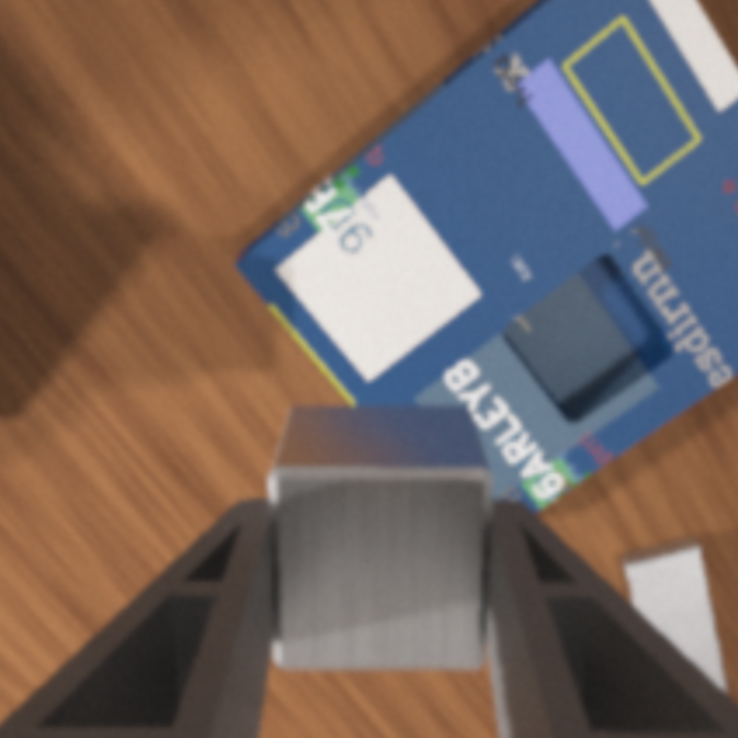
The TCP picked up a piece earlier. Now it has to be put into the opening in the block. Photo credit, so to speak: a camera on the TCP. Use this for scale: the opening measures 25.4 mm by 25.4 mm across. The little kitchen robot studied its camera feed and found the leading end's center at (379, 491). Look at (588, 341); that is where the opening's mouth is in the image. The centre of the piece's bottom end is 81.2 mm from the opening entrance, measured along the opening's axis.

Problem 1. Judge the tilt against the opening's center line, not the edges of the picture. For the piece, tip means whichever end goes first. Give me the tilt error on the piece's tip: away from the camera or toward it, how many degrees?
Away from the camera, 5.7°
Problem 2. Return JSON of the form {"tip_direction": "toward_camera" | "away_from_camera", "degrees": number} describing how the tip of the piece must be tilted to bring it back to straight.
{"tip_direction": "toward_camera", "degrees": 5.7}
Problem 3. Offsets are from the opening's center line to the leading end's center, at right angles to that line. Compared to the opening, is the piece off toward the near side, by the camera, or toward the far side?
Toward the near side, 16.7 mm.
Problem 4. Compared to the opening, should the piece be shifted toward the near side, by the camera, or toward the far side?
Toward the far side, 16.7 mm.
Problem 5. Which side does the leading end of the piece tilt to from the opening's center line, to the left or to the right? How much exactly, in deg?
1.9° left
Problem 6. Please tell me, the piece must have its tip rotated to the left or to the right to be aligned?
To the right.
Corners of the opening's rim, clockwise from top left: (498, 331), (607, 249), (679, 351), (571, 427)
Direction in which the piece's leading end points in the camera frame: [0.01, -0.37, 0.93]
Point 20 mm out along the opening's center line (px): (607, 373)
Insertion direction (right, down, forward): [0.01, -0.46, 0.89]
